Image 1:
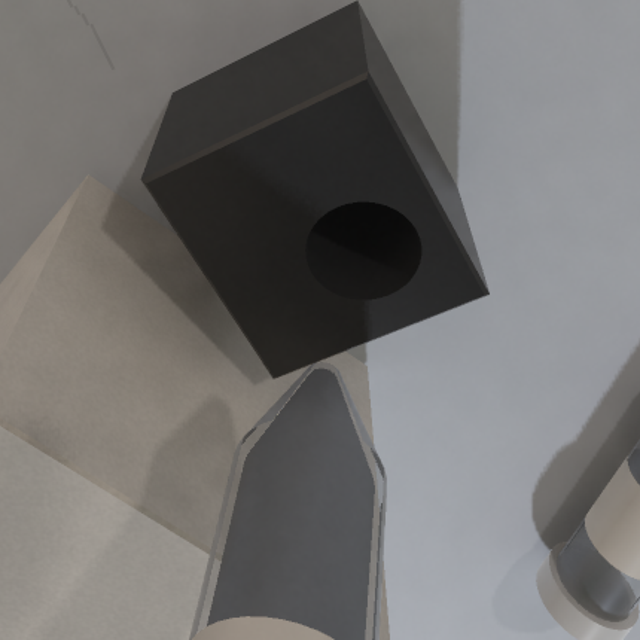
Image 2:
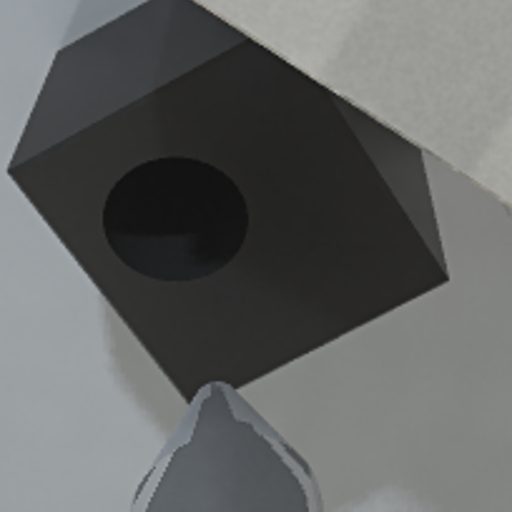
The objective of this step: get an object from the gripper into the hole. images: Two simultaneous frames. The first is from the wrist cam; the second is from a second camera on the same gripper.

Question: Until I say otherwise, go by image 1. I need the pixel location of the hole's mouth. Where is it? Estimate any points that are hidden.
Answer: (363, 252)
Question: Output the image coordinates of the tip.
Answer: (323, 375)
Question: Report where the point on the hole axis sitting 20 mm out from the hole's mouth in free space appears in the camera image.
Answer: (370, 331)
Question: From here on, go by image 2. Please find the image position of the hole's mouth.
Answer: (175, 220)
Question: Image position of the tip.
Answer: (215, 399)
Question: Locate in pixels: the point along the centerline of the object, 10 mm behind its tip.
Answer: (221, 468)
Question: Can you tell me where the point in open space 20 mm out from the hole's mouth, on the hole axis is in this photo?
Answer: (160, 321)
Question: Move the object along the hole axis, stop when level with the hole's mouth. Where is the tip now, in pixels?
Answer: (228, 228)
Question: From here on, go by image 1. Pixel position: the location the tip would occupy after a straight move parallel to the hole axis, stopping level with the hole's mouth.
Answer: (321, 242)
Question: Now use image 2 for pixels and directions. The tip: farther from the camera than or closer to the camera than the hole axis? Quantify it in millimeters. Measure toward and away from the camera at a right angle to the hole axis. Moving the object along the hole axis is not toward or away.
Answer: 0.5 mm farther
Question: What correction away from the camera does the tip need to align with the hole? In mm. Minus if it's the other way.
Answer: -0.5
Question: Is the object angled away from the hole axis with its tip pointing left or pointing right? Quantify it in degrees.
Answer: 6° left
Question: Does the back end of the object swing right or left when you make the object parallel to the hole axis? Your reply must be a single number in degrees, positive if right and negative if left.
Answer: -6
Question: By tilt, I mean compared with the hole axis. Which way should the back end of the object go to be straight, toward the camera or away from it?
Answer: Away from the camera, by 4°.
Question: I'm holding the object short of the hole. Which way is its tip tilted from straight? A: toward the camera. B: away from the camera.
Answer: B
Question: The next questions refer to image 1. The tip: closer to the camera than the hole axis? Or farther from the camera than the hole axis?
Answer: closer
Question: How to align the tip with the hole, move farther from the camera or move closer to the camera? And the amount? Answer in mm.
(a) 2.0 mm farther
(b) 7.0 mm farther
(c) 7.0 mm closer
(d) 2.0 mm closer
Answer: a
